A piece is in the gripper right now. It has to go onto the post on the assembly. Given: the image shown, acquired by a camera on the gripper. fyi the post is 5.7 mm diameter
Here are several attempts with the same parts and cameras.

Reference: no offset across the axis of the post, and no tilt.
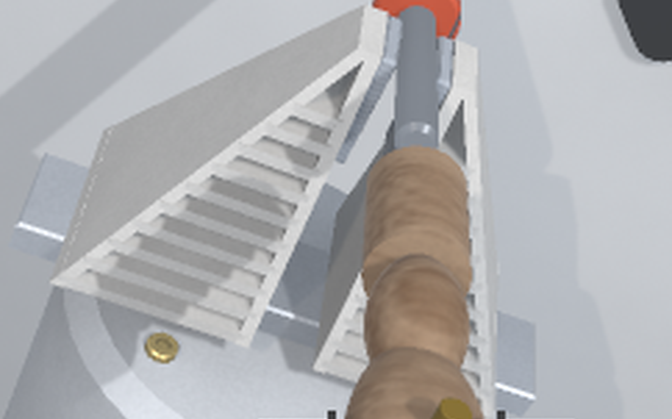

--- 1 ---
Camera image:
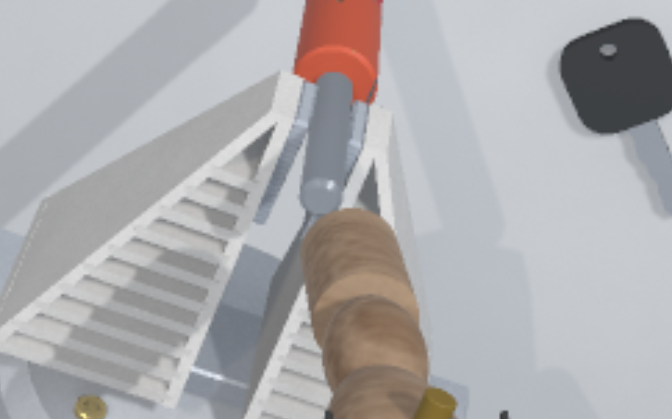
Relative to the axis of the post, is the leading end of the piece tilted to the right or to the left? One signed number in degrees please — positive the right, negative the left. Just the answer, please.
-8
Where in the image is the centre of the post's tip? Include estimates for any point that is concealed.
(320, 200)
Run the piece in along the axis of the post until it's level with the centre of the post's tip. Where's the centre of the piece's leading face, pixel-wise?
(353, 203)

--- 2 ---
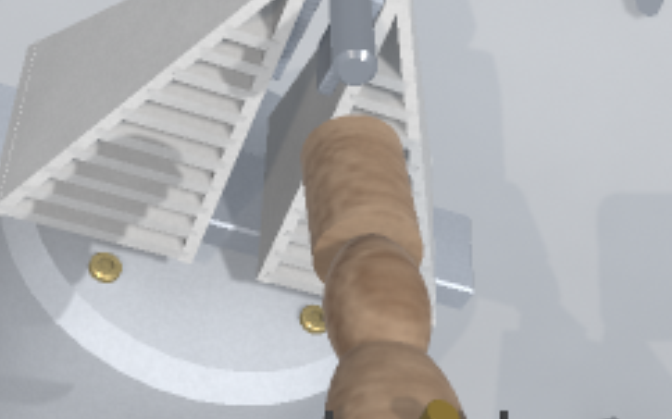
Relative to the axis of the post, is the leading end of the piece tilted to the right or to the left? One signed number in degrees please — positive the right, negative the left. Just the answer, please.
-3
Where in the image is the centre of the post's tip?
(355, 71)
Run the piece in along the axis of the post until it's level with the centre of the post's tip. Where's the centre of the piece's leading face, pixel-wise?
(346, 74)

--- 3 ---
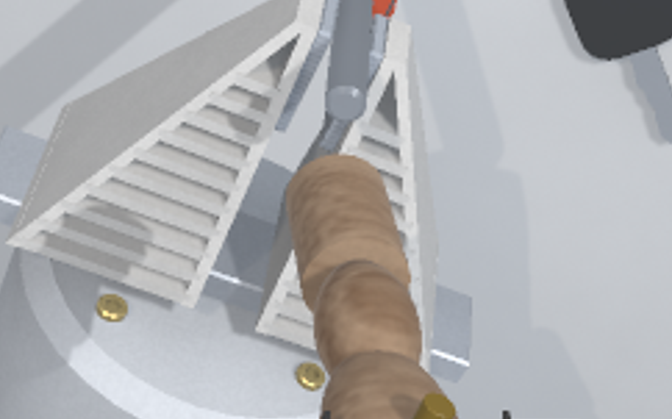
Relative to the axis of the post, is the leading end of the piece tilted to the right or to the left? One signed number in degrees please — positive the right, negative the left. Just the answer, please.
-10
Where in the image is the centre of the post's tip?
(345, 106)
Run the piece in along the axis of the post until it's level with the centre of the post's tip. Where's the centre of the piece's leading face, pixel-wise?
(344, 98)
